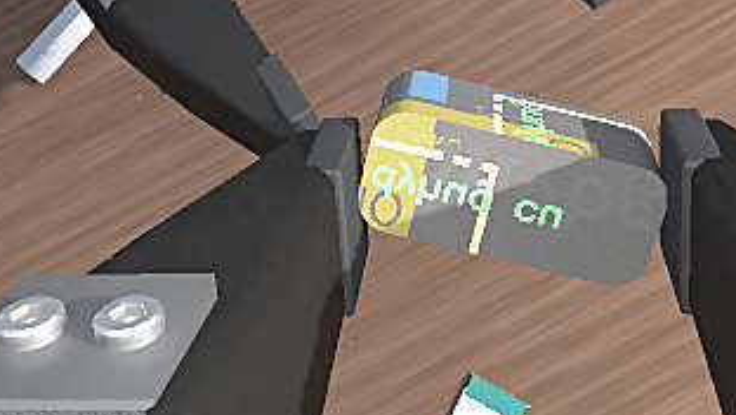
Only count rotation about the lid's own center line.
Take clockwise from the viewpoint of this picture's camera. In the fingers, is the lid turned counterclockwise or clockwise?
clockwise
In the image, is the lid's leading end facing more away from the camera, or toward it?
away
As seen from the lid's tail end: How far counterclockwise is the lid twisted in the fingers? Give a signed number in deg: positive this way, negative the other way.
-16.0
